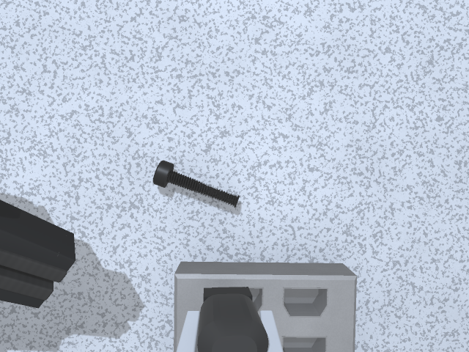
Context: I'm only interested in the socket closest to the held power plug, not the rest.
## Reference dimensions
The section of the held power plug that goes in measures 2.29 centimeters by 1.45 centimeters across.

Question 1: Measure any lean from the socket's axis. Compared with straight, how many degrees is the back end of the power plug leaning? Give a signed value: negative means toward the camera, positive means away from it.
-7°

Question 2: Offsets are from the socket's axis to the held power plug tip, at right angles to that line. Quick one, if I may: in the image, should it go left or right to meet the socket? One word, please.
right

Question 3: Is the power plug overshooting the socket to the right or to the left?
left

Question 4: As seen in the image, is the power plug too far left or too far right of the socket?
Too far left

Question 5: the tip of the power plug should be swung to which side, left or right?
right

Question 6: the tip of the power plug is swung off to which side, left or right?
left

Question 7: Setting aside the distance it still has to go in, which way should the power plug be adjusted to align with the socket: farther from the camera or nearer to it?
Farther
